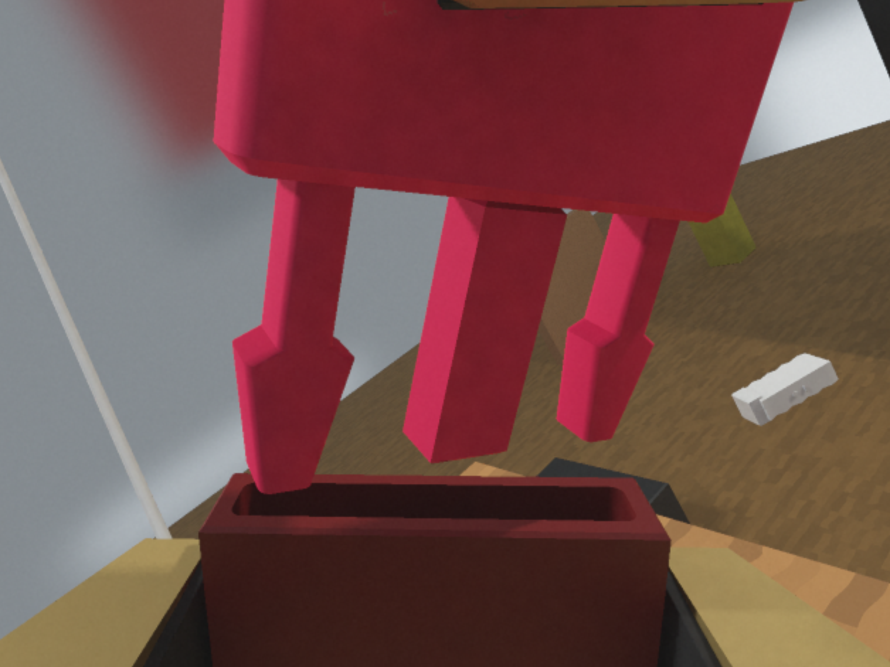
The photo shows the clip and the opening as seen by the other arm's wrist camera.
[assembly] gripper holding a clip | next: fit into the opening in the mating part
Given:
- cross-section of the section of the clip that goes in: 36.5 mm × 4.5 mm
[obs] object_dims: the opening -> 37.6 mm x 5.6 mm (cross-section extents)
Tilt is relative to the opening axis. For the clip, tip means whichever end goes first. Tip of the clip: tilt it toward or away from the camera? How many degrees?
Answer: Toward, 2°
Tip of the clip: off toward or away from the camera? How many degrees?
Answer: Away, 2°
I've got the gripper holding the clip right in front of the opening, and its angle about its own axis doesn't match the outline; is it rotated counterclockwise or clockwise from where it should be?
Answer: It's rotated 31° counterclockwise from where it should be.
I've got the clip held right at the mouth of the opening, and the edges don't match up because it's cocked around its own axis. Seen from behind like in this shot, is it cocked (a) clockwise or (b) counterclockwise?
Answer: b
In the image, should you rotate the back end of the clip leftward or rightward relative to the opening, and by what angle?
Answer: Leftward, 11°
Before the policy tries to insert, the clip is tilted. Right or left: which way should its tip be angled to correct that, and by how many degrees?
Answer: Right, 11 degrees
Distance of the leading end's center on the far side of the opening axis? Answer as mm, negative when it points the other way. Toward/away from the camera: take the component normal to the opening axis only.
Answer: -6.7
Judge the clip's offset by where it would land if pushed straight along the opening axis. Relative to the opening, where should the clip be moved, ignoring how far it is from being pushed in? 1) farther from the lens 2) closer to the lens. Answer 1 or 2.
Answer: 1
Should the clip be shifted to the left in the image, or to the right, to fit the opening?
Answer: It should be shifted to the left.
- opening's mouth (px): (431, 500)
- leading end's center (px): (453, 446)
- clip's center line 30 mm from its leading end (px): (541, 56)
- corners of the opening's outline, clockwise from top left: (245, 482), (621, 486), (639, 521), (227, 515)
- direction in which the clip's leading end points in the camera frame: [-0.17, 0.94, 0.29]
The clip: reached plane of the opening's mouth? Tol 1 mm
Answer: no
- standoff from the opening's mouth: 9.4 mm
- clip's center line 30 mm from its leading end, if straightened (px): (457, 51)
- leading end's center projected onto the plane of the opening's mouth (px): (452, 546)
